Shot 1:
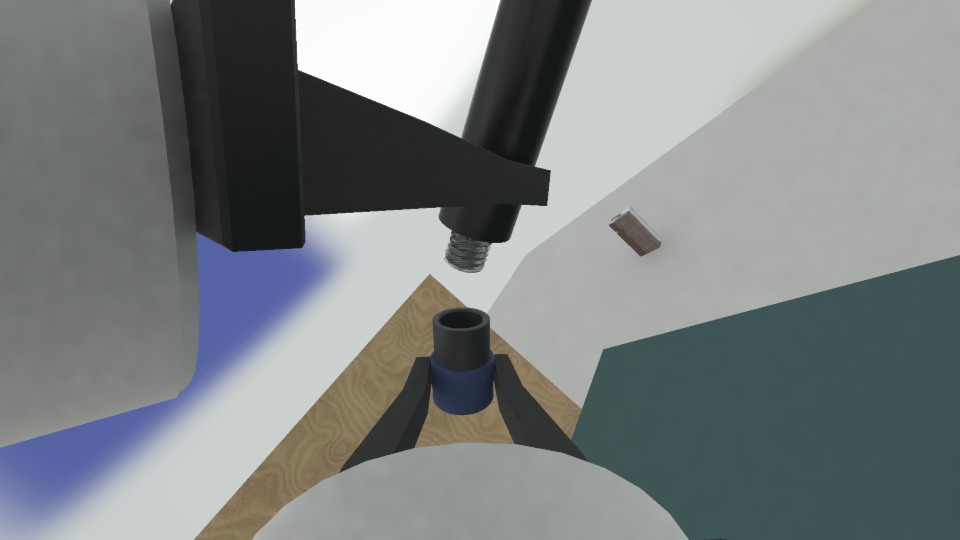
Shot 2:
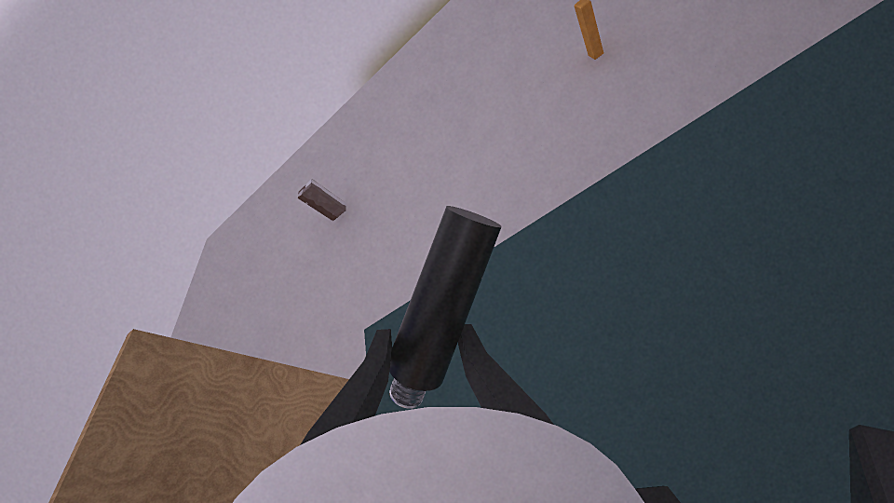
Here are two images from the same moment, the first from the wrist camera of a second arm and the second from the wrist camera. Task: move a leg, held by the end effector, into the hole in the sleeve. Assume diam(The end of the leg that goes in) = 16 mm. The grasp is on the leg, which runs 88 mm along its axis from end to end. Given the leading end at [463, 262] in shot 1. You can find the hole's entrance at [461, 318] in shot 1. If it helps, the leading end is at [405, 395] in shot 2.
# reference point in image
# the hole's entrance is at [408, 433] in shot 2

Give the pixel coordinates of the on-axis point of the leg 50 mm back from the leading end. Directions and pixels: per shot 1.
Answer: [507, 121]

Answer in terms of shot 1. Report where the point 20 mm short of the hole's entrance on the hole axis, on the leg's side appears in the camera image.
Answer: [459, 268]

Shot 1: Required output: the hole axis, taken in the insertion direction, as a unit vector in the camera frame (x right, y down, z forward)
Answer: [0.02, 0.95, 0.30]

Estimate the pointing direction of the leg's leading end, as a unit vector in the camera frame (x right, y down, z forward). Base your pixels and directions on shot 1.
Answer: [-0.28, 0.84, 0.47]

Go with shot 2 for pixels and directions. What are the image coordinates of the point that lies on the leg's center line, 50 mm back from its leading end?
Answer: [441, 301]

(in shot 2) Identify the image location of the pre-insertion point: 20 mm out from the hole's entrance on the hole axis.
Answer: [405, 402]

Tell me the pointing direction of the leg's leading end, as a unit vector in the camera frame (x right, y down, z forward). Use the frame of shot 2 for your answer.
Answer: [-0.33, 0.90, 0.28]

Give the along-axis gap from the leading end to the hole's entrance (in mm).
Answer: 21.9 mm

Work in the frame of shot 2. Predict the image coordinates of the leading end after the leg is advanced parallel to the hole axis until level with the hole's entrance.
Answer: [408, 430]

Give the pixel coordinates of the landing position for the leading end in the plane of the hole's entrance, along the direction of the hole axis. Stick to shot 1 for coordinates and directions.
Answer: [464, 316]

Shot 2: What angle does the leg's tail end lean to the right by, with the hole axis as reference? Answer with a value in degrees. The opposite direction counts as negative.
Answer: 21

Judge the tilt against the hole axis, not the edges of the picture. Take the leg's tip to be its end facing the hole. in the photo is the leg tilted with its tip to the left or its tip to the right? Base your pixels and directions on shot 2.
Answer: left

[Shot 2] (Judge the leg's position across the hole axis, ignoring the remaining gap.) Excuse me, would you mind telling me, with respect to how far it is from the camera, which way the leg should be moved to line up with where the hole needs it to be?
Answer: Nearer the camera

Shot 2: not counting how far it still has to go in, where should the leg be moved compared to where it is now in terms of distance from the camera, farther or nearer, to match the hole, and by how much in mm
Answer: nearer, 1.9 mm

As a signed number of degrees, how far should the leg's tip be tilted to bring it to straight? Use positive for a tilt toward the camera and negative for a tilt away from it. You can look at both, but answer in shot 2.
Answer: -2°

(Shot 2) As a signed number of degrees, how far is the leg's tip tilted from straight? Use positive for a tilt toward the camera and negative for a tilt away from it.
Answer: +2°

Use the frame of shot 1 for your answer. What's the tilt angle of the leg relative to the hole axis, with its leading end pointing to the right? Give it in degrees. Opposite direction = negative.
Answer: -17

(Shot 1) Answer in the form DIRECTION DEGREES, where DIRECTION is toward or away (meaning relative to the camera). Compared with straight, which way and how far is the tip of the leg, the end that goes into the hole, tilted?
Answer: away 12

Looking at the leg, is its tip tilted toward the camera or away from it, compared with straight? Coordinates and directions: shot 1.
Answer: away
